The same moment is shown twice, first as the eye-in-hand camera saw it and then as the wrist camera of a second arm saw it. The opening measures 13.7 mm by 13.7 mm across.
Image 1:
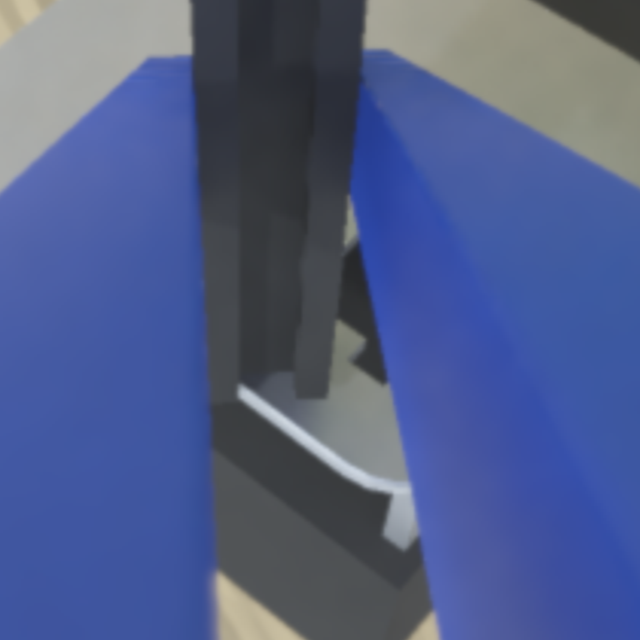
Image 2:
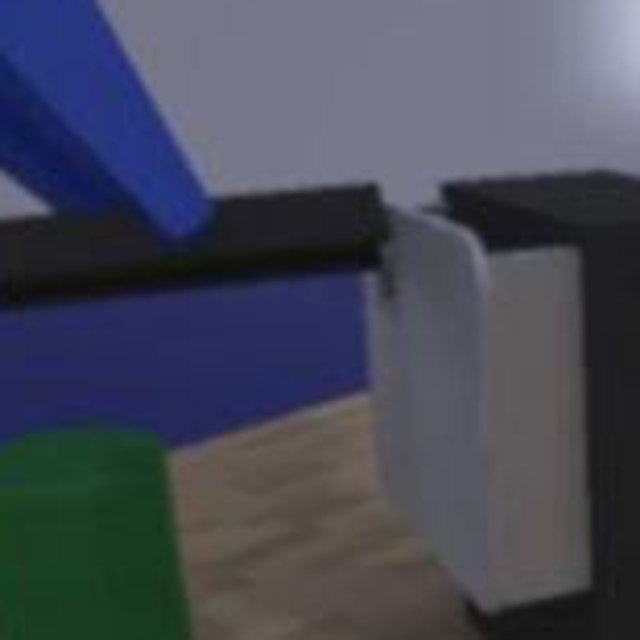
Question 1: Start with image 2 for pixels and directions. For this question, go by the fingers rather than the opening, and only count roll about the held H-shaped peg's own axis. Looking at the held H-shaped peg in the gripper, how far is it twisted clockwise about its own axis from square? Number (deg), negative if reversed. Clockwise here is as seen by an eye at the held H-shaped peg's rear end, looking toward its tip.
0

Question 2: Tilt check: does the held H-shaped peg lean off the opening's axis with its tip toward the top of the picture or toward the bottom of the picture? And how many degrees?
0 deg

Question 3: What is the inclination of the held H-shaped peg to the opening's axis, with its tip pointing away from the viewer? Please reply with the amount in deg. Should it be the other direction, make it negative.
1

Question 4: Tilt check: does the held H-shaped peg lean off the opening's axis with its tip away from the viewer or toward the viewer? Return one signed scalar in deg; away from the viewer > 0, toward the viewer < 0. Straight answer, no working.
1

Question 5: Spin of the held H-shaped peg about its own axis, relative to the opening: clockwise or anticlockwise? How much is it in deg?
43 deg anticlockwise

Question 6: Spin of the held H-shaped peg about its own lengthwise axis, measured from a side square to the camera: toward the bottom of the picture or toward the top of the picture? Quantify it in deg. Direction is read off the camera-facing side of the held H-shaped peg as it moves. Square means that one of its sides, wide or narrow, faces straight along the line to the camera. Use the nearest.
Unclear from this view: somewhere between 43 deg up and 12 deg up. I'd look again from closer, or from another side.

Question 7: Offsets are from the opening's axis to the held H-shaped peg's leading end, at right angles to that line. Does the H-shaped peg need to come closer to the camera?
No.

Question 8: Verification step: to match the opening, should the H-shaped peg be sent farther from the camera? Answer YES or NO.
YES
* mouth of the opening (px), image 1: (371, 305)
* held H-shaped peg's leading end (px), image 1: (264, 348)
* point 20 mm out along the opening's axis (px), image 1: (389, 194)
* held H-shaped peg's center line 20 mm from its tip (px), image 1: (267, 237)
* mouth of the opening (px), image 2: (385, 284)
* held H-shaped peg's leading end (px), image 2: (379, 226)
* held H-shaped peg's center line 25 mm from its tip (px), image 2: (250, 239)
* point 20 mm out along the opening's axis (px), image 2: (285, 295)
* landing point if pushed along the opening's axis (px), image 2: (388, 225)
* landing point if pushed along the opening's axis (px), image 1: (263, 357)
